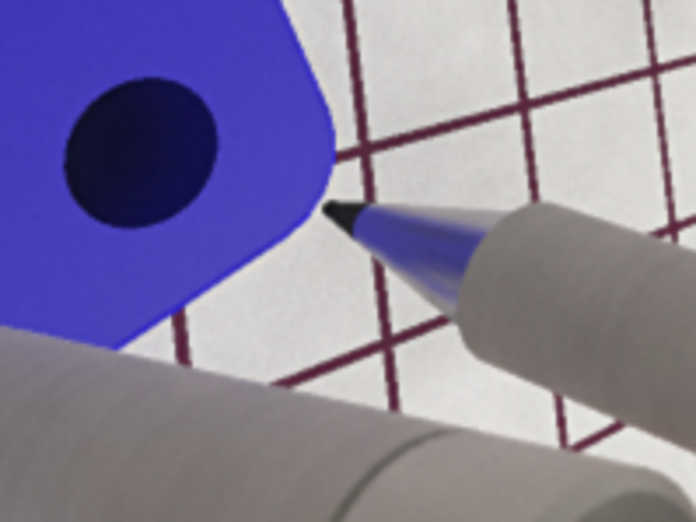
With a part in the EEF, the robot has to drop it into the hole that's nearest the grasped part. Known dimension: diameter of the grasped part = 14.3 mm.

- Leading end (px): [327, 207]
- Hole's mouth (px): [144, 152]
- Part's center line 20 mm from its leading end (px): [462, 259]
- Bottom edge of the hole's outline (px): [127, 228]
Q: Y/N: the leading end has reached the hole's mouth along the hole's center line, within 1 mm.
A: No
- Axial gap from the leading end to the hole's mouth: 36 mm
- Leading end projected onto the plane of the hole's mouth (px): [152, 192]
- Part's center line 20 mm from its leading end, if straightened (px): [450, 217]
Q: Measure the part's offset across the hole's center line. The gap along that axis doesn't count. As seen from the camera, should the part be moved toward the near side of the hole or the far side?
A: near
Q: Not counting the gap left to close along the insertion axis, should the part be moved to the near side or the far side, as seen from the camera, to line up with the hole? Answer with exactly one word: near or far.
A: near
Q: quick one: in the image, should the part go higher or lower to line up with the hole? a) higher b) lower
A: a
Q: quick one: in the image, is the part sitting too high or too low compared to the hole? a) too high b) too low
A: b
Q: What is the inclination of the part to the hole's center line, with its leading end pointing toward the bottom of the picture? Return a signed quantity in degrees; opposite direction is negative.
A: -10.3
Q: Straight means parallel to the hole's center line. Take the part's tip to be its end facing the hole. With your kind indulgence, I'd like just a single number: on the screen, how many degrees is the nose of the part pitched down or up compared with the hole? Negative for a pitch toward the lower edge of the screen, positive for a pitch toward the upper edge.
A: +10.3°
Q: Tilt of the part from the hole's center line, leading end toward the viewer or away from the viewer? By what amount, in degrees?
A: 6.8 deg toward
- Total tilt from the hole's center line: 12.3 deg
